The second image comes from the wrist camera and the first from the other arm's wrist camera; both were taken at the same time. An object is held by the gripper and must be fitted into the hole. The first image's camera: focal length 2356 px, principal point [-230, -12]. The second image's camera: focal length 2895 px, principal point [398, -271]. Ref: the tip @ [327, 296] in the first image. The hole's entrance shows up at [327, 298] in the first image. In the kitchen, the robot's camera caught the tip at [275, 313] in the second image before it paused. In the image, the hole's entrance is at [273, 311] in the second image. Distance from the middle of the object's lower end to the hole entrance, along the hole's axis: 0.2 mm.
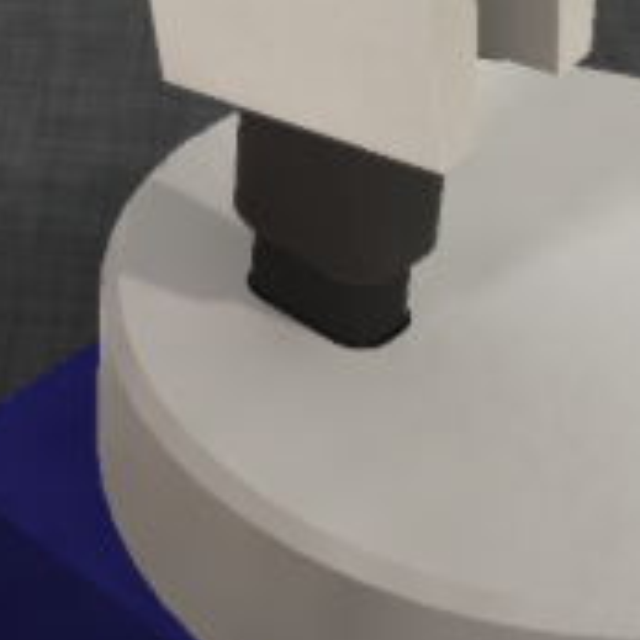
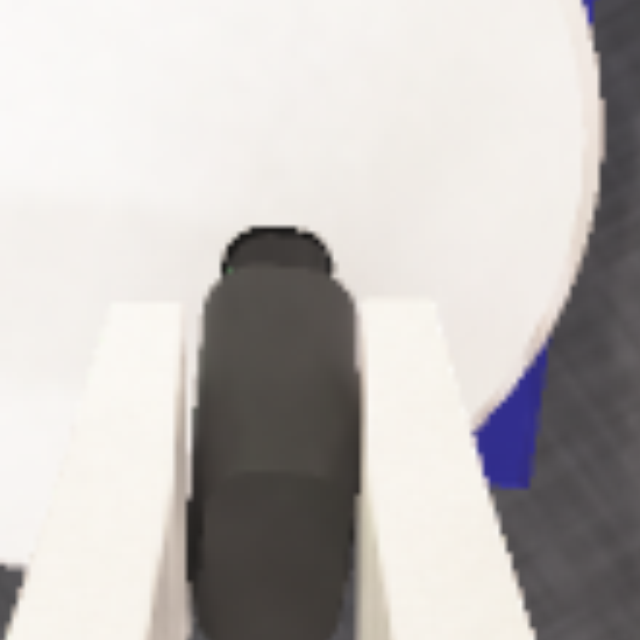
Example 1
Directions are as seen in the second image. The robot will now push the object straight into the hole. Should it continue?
Yes. It's lined up and straight, so push it straight in.
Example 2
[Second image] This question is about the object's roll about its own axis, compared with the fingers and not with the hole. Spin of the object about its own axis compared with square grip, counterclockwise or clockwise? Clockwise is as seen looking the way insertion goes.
Clockwise
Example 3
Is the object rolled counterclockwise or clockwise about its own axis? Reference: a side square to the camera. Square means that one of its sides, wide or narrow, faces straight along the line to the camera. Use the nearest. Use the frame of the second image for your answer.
Clockwise
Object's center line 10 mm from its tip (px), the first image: [336, 188]
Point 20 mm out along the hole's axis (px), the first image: [345, 74]
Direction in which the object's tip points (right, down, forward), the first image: [0.06, 0.84, 0.53]
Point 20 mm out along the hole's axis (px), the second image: [271, 476]
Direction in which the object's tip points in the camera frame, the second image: [-0.04, -0.29, 0.96]
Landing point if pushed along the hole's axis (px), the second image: [275, 311]
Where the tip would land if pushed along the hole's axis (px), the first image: [326, 299]
